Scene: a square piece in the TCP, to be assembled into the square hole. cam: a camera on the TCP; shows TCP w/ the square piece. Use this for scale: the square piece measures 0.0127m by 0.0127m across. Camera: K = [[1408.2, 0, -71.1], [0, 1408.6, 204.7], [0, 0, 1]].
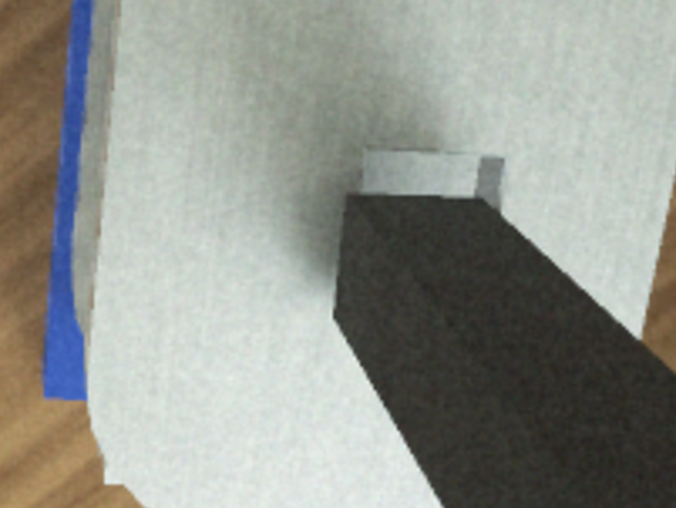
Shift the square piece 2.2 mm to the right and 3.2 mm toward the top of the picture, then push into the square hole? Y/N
No. Turn the square piece 2 deg clockwise, as seen from its back end. Then make that move, and slide it straight in.
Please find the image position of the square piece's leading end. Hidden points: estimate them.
(405, 257)
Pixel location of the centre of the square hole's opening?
(426, 219)
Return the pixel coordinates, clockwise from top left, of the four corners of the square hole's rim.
(367, 150), (506, 158), (483, 288), (348, 279)
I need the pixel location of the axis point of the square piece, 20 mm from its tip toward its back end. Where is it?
(468, 335)
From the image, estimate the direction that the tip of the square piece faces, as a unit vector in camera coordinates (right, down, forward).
[0.06, -0.29, 0.96]
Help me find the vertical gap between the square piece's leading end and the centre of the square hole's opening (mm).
1.9
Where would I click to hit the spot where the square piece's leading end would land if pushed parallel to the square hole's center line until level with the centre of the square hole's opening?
(400, 251)
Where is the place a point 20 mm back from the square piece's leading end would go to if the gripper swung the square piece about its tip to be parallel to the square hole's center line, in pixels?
(471, 335)
